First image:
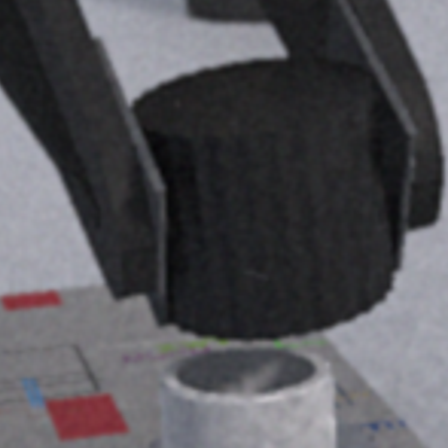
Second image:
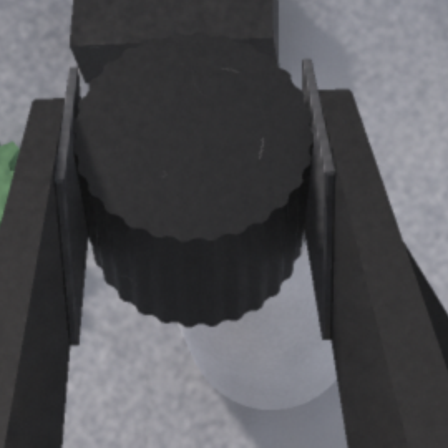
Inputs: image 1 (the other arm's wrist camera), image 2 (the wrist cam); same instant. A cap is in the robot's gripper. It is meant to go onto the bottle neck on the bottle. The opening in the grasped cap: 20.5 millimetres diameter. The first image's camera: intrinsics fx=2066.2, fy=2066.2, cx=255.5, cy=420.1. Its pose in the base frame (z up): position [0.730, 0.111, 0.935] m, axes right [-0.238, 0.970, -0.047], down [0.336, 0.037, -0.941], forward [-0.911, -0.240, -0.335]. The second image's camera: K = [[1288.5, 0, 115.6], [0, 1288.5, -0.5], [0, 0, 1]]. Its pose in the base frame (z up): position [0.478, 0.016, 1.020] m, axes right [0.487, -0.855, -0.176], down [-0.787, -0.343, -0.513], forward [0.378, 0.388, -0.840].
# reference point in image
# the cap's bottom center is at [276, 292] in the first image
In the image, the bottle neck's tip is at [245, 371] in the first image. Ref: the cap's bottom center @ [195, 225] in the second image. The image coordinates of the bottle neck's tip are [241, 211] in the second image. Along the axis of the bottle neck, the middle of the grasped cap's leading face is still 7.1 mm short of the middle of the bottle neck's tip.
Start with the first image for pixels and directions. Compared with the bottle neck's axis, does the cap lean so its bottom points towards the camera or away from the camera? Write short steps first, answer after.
If it were straight, the cap would be seen about 74° from end-on
It's seen about 67° from end-on
Its tail end leans 74 - 67 = 7° towards the camera, so its bottom points away from the camera
Answer: Away

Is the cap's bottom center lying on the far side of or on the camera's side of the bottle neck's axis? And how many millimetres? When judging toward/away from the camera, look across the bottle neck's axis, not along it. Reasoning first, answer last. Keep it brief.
The first image: bottom at [276, 292], bottle neck at [245, 371]
The second image: bottom at [195, 225], bottle neck at [241, 211]
Let g be the gap along the axis, d the offset away from the first image's camera, and s the offset to the right in the first image
s ≈ 3.8 mm
In the first image it looks 8.5 mm out along the axis: 0.95 g + 0.31 d = 8.5
In the second image it looks -0.4 mm out along the axis: 0.38 g - 0.83 d + 0.4 s = -0.4
Solving: g = 7.1 mm, d = 5.6 mm
Answer: Far side, 5.6 mm

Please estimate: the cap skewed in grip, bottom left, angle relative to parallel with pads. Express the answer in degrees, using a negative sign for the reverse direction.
0

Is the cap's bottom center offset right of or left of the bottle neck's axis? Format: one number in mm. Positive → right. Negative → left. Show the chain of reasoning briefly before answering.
Bottom at [276, 292], bottle neck at [245, 371]
Gap along the axis ≈ 7.1 mm
Pushed straight on, it lands at [279, 354]
Its miss has a component of 34.7 px right
Scale that way ≈ 9.19 px/mm
Offset = 34.7 / 9.19 = 3.8 mm
Answer: 3.8

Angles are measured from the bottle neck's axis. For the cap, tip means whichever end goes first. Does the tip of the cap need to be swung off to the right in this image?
No.

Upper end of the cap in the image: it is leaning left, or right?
left
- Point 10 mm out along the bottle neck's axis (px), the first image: [241, 281]
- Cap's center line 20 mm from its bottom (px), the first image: [253, 116]
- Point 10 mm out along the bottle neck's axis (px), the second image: [233, 180]
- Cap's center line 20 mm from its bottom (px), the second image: [192, 142]
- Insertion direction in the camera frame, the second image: [0.18, 0.51, 0.84]
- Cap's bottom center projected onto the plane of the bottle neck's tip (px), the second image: [202, 246]
